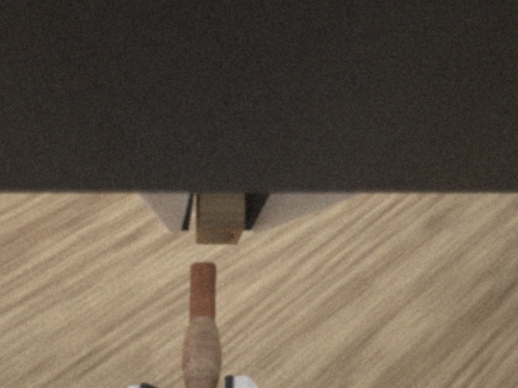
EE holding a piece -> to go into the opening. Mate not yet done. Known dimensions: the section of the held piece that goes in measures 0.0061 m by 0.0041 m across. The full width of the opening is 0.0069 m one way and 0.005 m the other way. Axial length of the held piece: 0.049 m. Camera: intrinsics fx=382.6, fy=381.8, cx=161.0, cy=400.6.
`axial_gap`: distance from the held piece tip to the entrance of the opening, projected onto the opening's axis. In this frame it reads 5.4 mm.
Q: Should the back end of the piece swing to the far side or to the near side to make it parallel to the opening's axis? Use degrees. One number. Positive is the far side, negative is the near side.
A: -1

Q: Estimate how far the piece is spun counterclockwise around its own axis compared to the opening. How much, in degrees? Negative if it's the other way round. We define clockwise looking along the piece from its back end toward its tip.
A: 4

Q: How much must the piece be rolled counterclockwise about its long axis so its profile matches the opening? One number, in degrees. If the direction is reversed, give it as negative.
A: -4

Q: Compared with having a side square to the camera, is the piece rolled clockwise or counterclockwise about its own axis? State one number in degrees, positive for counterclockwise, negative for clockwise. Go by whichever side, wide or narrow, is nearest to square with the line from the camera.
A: -3

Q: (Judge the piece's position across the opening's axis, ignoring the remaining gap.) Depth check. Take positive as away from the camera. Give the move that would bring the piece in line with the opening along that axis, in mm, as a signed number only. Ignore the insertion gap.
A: -2.4

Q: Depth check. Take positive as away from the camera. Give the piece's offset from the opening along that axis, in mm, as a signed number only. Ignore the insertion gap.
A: +2.4

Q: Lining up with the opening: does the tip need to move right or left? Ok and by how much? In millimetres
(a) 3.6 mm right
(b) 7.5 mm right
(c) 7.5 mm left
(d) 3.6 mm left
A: a

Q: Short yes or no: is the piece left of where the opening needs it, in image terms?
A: Yes

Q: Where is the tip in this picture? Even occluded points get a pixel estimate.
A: (203, 265)

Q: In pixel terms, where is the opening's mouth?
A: (219, 236)

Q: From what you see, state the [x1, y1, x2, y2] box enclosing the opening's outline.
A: [203, 231, 234, 241]

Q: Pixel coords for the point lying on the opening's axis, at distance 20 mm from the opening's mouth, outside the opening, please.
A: (219, 324)

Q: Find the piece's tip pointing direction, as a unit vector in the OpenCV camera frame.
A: [0.02, -1.00, 0.01]

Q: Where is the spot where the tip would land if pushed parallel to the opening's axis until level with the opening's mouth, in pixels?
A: (203, 242)
